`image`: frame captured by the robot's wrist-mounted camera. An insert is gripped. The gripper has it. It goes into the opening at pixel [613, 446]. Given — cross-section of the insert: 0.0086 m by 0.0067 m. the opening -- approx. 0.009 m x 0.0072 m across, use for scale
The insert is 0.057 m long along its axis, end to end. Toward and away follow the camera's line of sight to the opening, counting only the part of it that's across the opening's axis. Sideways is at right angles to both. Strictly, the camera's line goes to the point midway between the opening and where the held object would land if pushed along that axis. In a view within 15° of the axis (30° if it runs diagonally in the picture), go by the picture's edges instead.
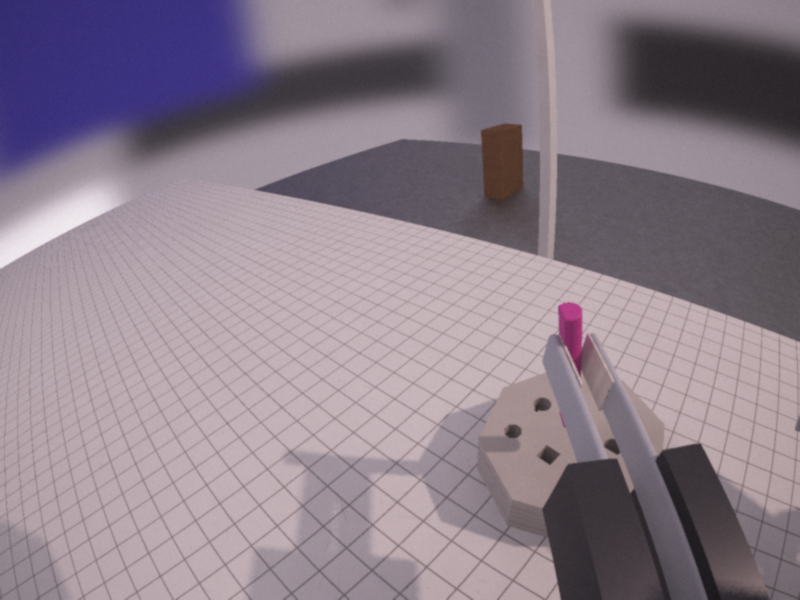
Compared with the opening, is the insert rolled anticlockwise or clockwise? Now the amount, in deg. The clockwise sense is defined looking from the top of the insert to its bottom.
40° clockwise

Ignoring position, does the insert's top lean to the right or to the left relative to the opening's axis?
Left

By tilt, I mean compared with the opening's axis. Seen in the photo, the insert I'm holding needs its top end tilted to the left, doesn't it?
No

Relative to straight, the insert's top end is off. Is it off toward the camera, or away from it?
toward
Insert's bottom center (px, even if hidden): (567, 419)
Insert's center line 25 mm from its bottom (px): (568, 379)
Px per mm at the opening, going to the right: 2.2
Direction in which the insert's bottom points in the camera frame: [0.27, 0.77, 0.57]
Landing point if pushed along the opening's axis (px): (560, 445)
